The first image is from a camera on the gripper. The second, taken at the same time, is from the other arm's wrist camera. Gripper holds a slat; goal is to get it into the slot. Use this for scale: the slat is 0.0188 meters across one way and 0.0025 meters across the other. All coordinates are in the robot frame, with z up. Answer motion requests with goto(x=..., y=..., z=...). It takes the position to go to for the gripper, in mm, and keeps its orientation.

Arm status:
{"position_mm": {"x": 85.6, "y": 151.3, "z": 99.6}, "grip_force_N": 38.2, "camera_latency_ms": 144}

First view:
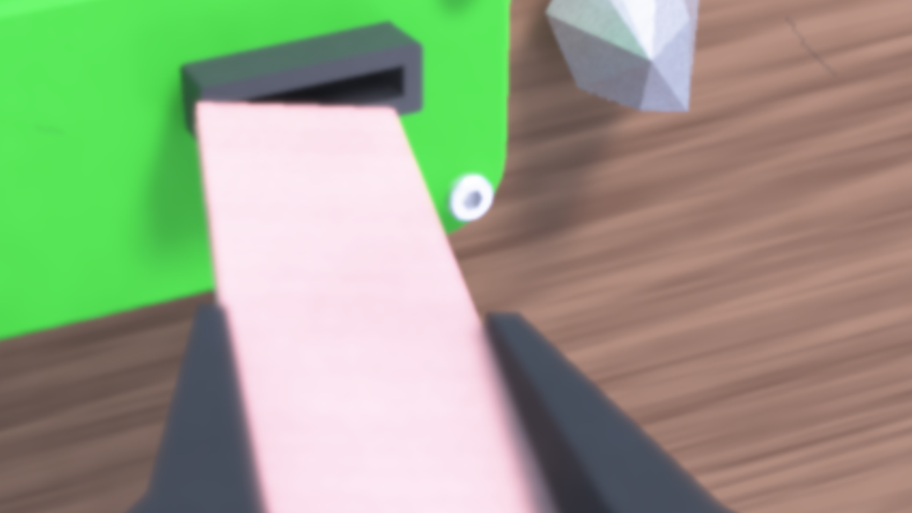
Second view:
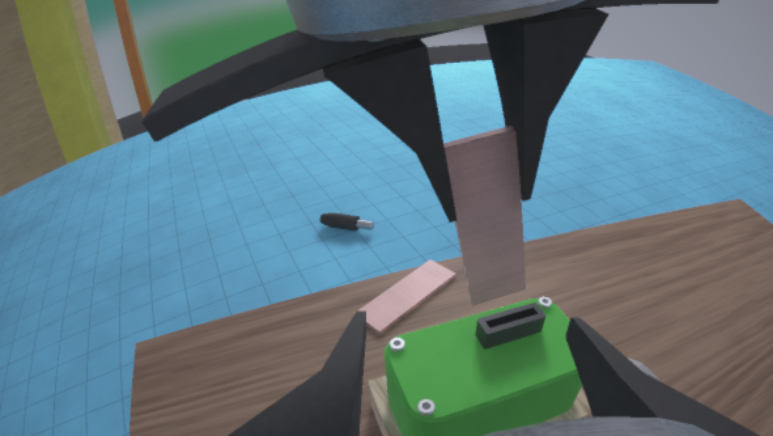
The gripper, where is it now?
{"x": 85.6, "y": 151.3, "z": 99.6}
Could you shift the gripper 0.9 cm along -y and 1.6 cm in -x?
goto(x=69.6, y=142.3, z=99.6)
